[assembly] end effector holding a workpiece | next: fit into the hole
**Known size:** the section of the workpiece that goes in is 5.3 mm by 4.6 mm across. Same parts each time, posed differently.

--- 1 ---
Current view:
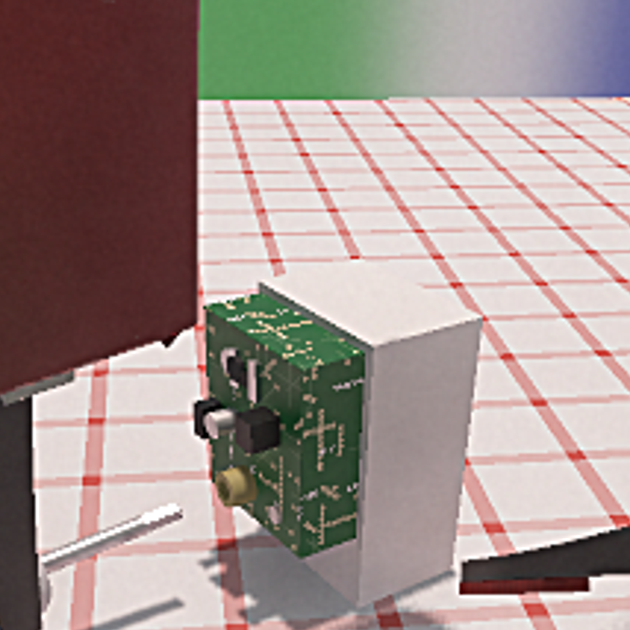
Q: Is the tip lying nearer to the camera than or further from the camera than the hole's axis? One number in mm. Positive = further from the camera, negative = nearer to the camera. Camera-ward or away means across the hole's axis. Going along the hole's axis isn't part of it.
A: 4

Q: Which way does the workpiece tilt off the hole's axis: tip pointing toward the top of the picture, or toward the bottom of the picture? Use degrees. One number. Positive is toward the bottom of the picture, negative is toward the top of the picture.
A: -3

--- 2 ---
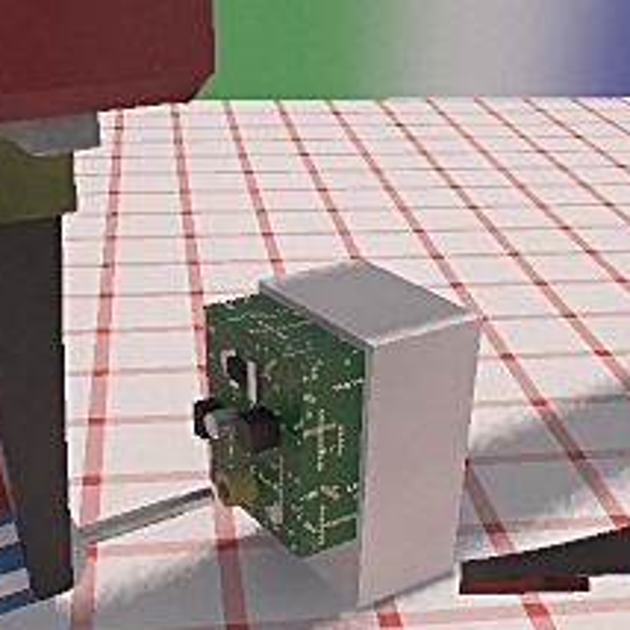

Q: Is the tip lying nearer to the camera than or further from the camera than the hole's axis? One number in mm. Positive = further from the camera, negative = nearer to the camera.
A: 0

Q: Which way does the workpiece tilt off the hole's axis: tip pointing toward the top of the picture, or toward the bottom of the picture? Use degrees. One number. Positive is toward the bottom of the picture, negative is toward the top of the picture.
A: 0

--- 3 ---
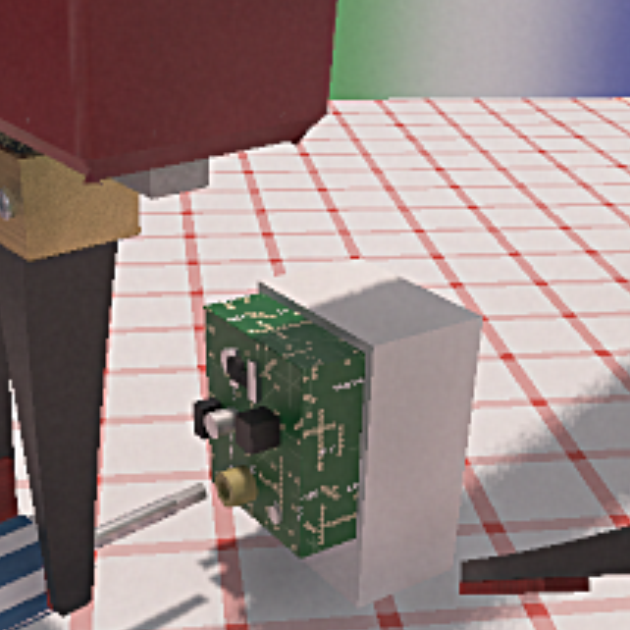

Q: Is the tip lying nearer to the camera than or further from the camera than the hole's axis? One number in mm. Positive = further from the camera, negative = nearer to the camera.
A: 0

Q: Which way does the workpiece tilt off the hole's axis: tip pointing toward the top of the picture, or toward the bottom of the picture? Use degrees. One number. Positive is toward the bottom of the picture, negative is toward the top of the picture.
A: -5

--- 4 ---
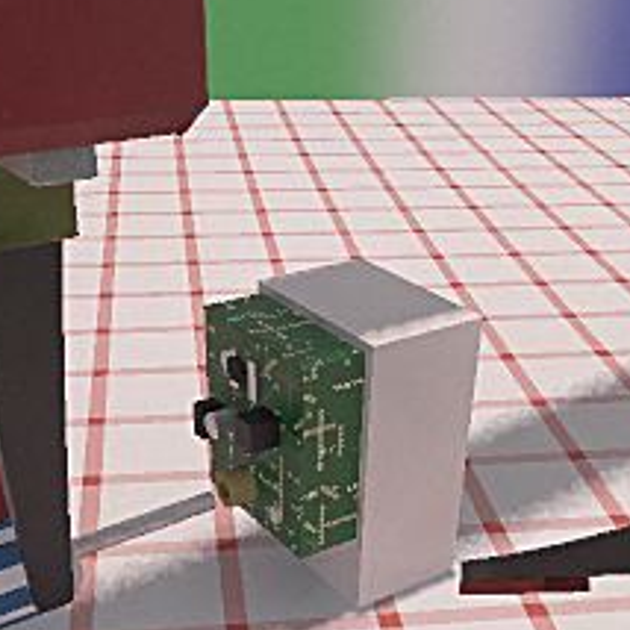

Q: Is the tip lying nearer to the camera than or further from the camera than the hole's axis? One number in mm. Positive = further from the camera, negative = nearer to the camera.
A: -1

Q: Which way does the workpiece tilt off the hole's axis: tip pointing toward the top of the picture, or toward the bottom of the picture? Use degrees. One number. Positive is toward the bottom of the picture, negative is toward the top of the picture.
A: -1

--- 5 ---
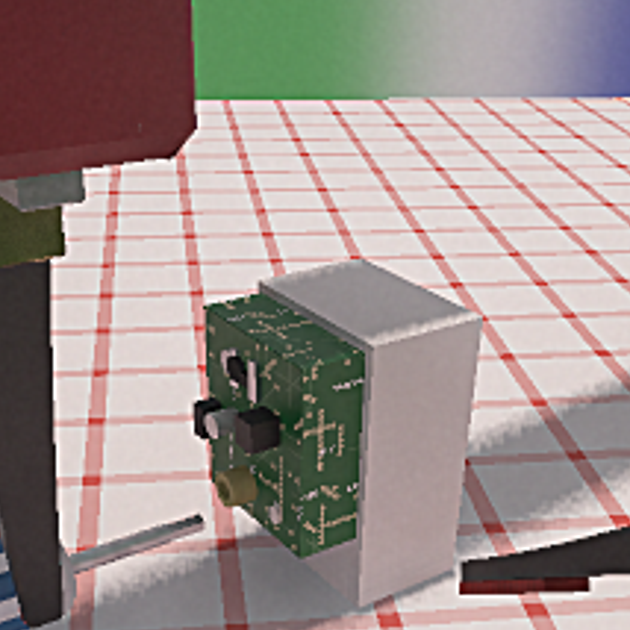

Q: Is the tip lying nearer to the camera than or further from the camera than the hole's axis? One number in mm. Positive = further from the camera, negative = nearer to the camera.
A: 5

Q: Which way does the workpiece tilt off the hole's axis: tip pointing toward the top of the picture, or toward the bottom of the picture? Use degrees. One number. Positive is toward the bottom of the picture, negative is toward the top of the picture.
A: 0

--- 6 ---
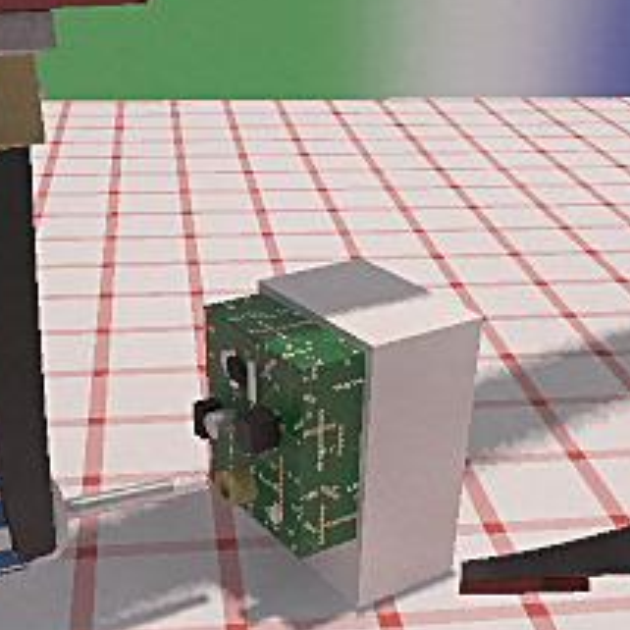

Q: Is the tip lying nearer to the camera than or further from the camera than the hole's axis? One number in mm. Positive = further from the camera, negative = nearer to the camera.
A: -3

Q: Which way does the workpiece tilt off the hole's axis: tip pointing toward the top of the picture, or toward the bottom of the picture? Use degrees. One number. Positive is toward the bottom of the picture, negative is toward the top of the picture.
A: 5

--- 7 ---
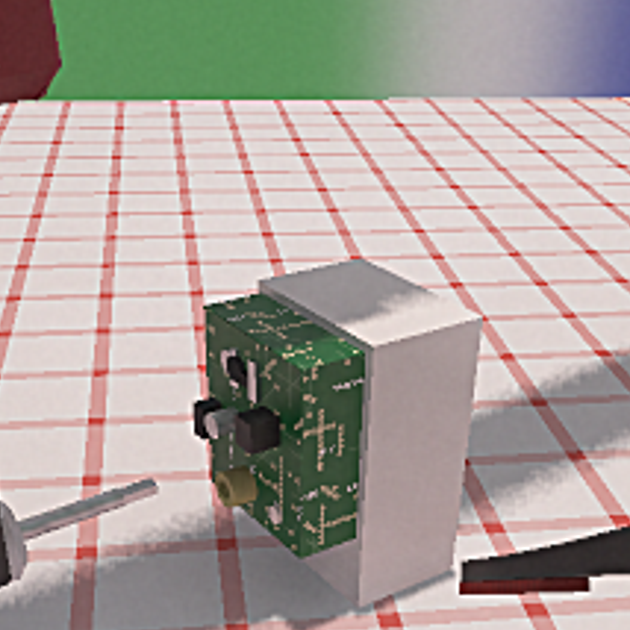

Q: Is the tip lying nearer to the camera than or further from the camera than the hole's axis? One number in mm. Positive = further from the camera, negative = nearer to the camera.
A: 9

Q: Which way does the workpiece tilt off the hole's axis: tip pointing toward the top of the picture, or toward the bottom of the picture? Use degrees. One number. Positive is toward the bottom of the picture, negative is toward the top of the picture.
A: -2
